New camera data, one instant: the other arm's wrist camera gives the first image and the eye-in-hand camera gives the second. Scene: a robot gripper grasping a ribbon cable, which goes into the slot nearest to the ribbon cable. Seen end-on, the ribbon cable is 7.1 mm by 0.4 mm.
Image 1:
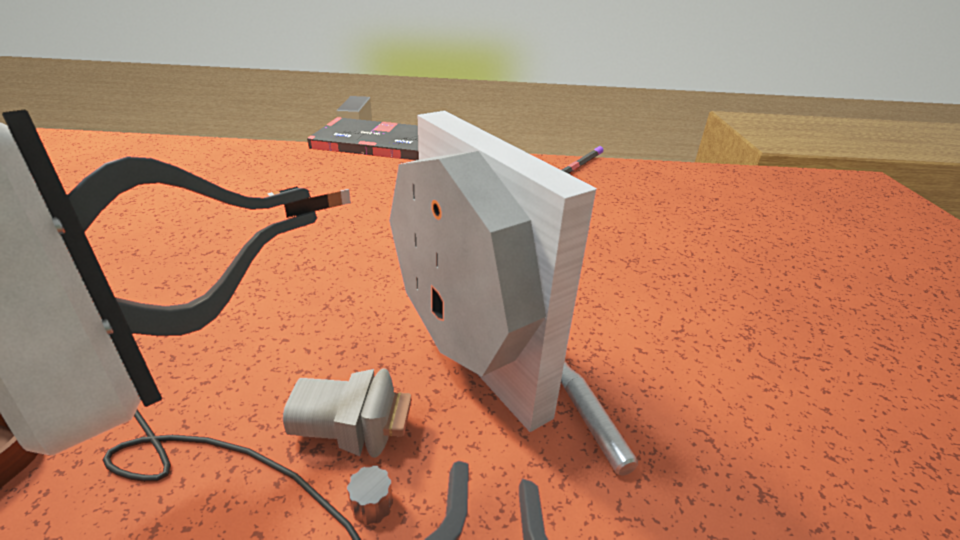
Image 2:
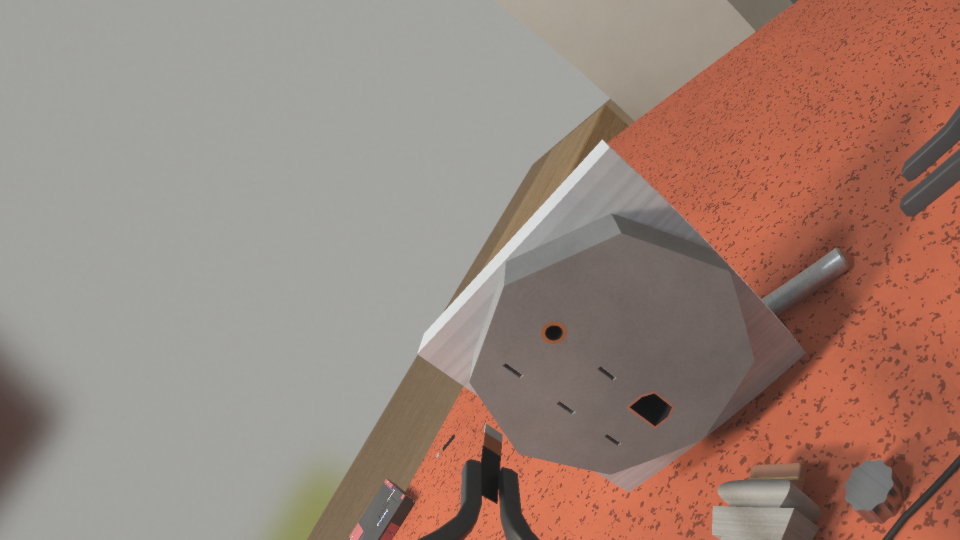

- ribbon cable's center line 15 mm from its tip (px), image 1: [317, 203]
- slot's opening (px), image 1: [413, 191]
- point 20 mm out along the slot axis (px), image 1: [374, 201]
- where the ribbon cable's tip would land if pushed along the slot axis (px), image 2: [498, 374]
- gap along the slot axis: 29.3 mm
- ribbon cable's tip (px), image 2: [493, 429]
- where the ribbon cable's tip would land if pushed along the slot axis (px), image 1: [408, 182]
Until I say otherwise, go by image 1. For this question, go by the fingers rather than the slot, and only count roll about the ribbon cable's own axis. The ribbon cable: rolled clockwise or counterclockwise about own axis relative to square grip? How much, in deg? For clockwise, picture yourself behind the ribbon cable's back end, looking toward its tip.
20.7 degrees clockwise
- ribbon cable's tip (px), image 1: [350, 196]
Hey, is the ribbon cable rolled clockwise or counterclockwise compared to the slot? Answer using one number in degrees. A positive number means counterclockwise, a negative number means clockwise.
-0.8
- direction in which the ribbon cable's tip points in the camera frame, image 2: [0.09, -0.41, 0.91]
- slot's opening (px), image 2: [513, 370]
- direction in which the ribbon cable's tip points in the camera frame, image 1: [0.82, -0.29, 0.49]
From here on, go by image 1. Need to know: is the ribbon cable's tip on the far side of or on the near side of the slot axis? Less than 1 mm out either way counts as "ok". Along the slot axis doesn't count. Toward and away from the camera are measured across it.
far side
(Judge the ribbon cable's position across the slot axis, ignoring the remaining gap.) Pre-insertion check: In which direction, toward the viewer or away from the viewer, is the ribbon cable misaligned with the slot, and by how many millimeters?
Away from the viewer, 3.1 mm
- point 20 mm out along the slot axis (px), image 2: [511, 406]
